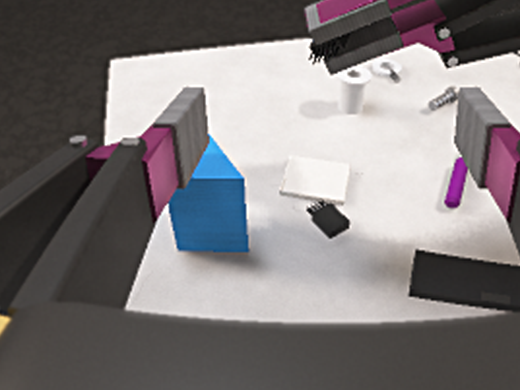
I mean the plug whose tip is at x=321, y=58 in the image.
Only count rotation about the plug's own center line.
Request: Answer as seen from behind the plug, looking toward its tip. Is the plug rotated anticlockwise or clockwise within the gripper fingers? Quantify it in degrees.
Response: 11° clockwise
